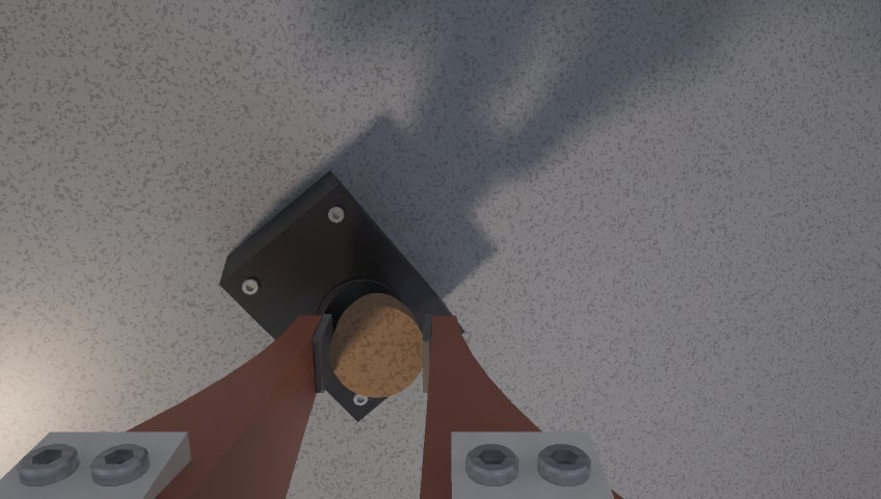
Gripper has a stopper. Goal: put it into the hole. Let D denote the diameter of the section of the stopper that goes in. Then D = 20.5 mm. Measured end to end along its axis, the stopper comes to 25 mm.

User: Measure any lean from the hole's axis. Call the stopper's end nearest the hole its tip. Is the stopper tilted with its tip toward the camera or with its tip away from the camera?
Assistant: It's tilted 7° with its tip away from the camera.
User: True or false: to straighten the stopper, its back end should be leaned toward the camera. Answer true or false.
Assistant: false
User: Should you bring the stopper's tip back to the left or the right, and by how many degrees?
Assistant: The left, 6°
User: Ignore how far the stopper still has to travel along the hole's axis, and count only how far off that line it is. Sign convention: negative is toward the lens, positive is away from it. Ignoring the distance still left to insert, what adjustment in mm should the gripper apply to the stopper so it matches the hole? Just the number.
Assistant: 1.3
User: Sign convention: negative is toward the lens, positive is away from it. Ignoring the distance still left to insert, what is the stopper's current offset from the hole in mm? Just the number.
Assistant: -1.3
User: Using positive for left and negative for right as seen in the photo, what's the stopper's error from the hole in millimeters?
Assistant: -3.8 mm
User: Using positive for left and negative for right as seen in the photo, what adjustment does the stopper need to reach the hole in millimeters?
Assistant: +3.8 mm
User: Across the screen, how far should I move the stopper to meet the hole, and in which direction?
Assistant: 3.8 mm to the left
